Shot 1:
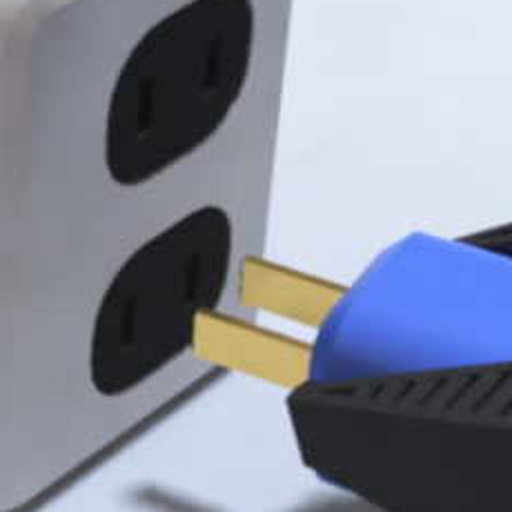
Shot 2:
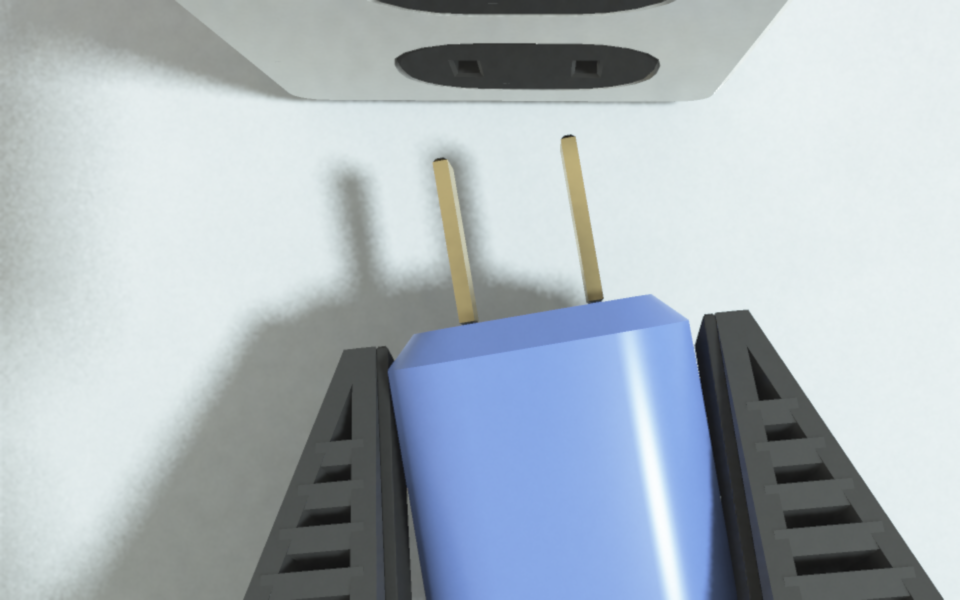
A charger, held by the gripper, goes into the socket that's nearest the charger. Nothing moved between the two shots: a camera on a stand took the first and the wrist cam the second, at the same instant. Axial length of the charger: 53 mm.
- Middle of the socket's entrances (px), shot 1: (162, 301)
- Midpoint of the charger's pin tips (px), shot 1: (218, 303)
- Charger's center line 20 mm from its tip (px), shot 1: (374, 356)
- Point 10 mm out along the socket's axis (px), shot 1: (227, 335)
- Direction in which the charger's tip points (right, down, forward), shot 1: [-0.82, -0.29, 0.50]
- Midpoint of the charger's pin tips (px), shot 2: (504, 151)
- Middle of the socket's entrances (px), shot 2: (526, 69)
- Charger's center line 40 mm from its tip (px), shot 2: (572, 546)
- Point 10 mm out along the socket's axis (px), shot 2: (524, 163)
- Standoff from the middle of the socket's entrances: 9.5 mm
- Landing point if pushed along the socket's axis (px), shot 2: (506, 56)
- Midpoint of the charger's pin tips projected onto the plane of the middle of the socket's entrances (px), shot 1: (155, 271)

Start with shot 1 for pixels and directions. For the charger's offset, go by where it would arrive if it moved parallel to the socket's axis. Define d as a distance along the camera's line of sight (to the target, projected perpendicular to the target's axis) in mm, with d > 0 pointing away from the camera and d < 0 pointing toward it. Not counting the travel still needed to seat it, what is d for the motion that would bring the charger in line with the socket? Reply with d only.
5.1

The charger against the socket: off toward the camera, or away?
toward the camera

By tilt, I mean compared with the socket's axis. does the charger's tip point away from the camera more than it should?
no

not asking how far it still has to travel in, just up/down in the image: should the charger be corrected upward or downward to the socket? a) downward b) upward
a

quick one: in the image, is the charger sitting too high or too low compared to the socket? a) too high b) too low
a

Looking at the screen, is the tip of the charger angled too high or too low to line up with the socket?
Too low

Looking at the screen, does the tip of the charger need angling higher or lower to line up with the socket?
Higher
